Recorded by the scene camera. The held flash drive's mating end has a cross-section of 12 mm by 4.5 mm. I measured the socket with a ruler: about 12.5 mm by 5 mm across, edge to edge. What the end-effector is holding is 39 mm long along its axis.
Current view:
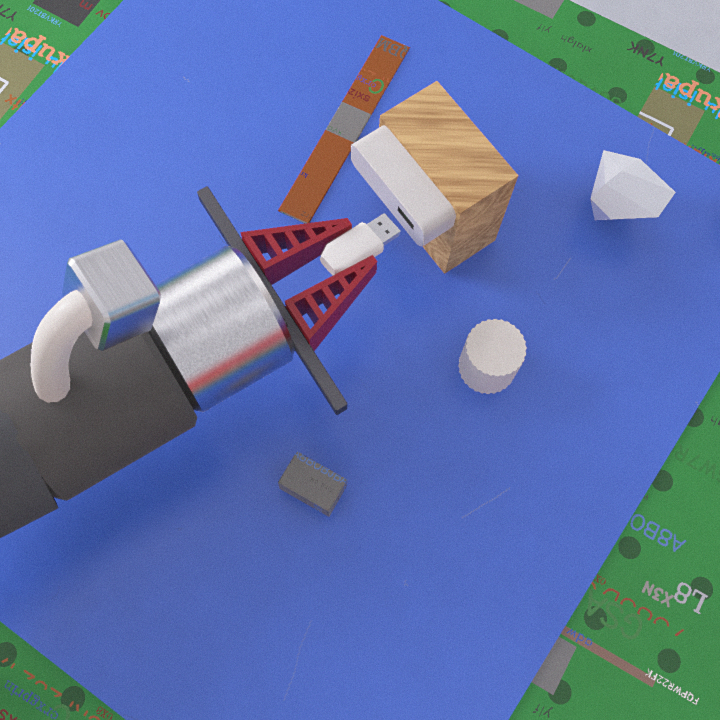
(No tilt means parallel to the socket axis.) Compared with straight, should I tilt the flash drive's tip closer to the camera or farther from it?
Closer to the camera.

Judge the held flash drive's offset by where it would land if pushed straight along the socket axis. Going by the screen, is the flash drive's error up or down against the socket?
The error is up on the screen.

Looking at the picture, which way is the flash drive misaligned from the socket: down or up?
Up
